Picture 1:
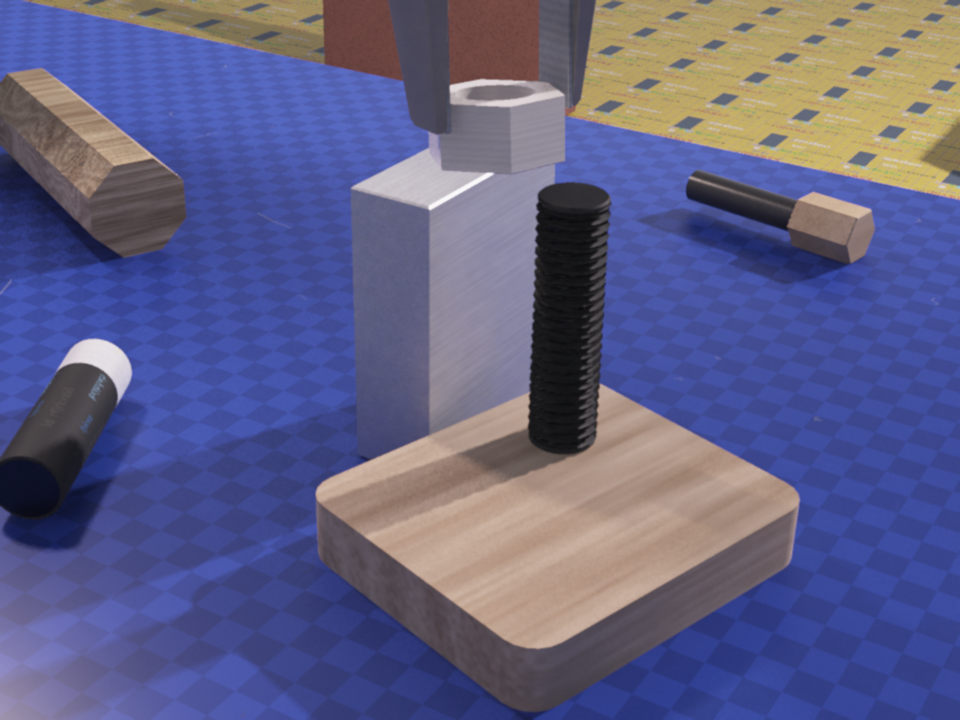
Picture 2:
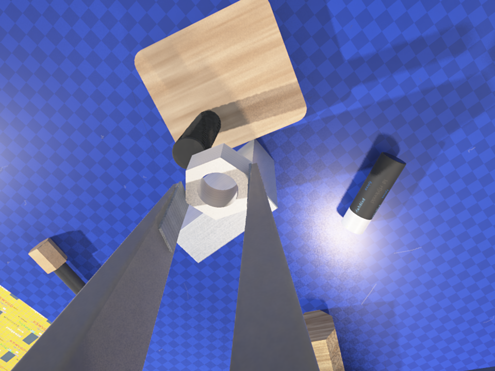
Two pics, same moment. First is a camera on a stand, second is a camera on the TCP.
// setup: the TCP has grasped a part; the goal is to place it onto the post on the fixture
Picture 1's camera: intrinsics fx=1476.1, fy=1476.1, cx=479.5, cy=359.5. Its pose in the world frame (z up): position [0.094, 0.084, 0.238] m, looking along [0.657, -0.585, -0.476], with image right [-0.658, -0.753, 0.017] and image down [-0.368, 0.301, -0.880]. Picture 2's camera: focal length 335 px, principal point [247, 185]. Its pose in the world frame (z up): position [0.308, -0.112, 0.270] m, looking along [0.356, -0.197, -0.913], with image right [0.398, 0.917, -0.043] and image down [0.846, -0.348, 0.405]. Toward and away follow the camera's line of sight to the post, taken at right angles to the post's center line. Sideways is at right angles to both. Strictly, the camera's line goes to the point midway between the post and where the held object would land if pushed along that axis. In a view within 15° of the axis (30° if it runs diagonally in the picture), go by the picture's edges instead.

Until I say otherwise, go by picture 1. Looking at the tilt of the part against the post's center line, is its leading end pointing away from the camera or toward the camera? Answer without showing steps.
toward
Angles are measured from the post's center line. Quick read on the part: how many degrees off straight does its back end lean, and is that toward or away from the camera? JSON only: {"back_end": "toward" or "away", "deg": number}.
{"back_end": "away", "deg": 7}
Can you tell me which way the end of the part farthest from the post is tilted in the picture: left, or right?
Left
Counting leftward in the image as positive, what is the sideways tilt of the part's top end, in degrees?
3°
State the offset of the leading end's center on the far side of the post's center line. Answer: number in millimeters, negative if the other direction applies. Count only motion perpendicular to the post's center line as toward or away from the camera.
0.7
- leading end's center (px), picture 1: [496, 157]
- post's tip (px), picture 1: [574, 194]
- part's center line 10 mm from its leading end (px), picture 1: [495, 119]
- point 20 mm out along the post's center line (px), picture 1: [577, 121]
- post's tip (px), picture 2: [188, 154]
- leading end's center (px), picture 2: [221, 173]
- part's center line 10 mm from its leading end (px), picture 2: [219, 183]
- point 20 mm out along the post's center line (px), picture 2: [180, 166]
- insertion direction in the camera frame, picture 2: [0.04, -0.41, 0.91]
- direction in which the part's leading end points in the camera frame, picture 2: [0.04, -0.52, 0.85]
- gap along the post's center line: 9.3 mm
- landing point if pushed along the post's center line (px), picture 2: [223, 167]
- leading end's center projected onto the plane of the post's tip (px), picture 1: [495, 191]
